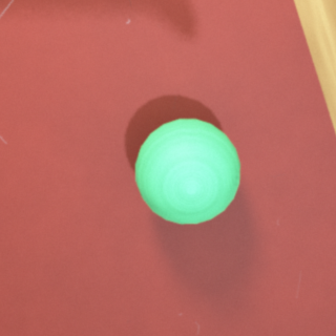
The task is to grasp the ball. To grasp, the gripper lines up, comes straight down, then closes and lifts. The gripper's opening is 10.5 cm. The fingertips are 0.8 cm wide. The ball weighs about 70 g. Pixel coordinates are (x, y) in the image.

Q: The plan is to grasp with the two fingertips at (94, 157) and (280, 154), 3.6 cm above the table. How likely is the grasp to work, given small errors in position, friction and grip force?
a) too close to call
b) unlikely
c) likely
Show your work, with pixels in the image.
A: Way in: clear.
The fingers overlap it by 2.3 cm from their tips.
Width at the pads: 5.6 cm
Once gripped, the pads press on it about 20° from head-on.
Weight: about 70 g
Center of mass: (187, 171), 1.1 cm horizontally from the middle of where it's gripped
The pads can hold that.
Answer: c
